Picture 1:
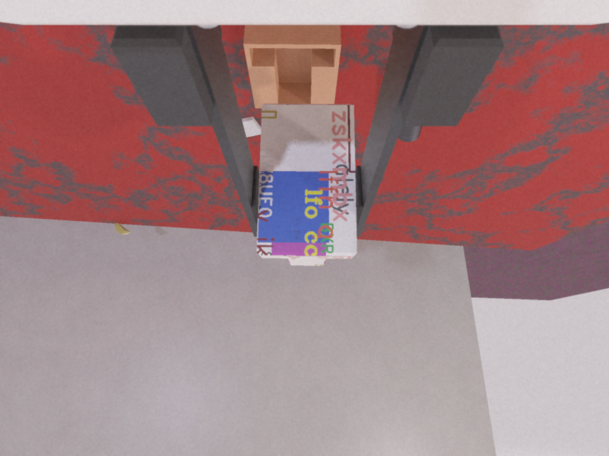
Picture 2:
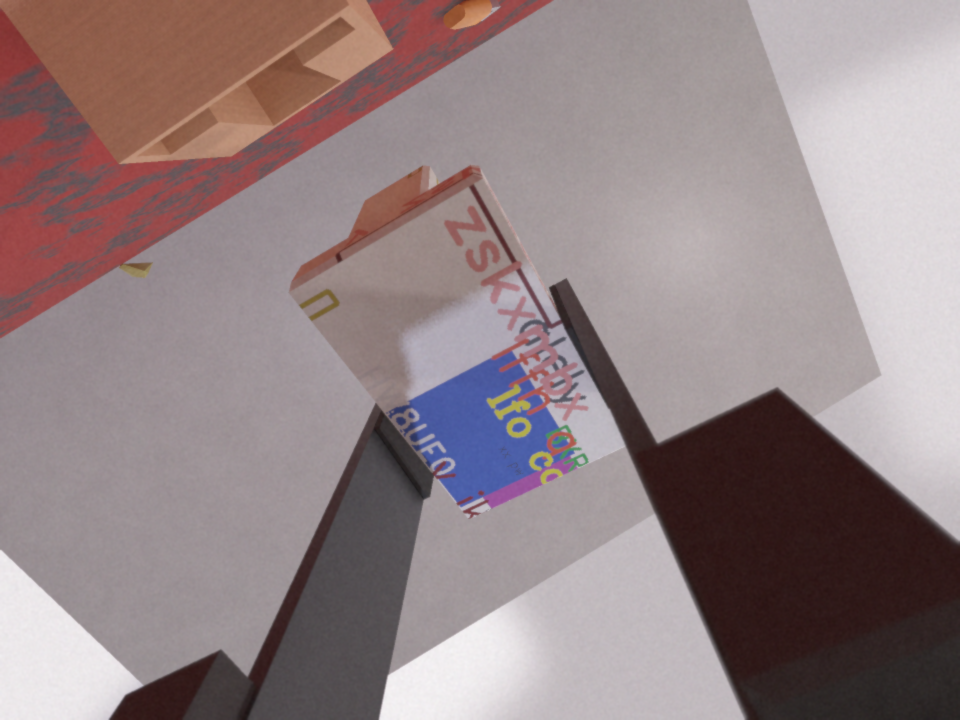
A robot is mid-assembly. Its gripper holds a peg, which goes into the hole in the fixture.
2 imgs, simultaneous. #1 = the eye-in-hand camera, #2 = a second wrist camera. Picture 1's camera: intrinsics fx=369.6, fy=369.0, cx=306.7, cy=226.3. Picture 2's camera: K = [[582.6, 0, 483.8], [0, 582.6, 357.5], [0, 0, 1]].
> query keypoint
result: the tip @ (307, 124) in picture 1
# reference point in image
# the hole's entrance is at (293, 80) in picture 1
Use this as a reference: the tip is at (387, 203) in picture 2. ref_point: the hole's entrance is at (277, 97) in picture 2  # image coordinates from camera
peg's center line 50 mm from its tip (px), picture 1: (307, 220)
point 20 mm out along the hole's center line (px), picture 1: (293, 110)
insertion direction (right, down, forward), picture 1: [0.00, -0.93, 0.36]
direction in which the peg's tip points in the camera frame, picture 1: [0.01, -0.98, 0.21]
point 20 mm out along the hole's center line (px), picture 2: (335, 189)
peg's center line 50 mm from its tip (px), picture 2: (500, 377)
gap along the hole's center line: 0.0277 m
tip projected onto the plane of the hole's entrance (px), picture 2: (310, 76)
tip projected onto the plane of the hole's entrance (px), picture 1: (307, 81)
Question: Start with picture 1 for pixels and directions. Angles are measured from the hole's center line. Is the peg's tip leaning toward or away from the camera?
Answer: It's leaning toward the camera.
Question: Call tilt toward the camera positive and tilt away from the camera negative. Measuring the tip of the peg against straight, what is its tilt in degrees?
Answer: +9°
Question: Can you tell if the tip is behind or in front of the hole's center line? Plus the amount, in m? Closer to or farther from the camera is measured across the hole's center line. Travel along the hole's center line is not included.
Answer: behind, 0.0007 m
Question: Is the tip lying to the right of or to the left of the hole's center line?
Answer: right
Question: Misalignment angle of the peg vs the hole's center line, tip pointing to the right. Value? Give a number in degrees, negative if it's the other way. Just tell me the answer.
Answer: 0
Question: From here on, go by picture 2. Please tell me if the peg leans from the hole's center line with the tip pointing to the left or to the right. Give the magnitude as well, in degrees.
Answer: left, 2°
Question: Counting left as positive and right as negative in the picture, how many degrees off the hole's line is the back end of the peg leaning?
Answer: -2°
